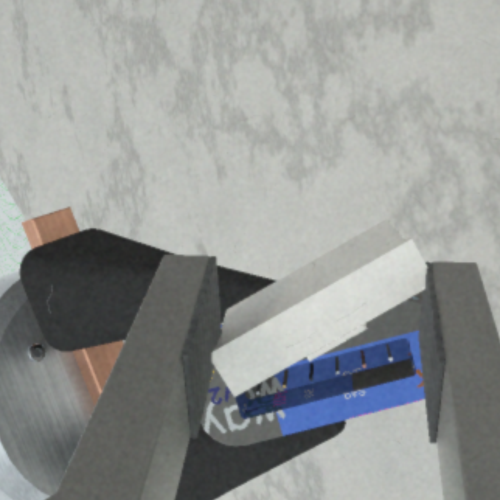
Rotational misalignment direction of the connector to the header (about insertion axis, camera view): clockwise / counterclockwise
counterclockwise

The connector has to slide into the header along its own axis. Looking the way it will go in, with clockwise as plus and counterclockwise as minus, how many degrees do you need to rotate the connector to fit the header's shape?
+15°

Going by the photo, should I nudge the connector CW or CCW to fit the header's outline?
Nudge it 15° CW.

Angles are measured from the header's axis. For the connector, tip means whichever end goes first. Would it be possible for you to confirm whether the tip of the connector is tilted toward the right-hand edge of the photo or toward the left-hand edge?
It is tilted toward the left-hand edge.

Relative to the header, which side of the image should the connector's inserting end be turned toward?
Right

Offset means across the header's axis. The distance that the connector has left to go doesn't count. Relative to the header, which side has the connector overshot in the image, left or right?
Left

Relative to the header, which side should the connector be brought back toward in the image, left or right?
Right

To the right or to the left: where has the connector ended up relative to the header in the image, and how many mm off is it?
To the left, 2.0 mm

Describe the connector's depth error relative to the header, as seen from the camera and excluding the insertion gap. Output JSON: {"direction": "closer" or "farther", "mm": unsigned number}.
{"direction": "closer", "mm": 22.3}

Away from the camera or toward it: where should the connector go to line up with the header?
Away from it

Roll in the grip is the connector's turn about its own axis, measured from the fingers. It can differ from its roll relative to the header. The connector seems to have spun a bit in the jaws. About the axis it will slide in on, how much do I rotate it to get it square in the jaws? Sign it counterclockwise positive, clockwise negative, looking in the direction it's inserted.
-31°
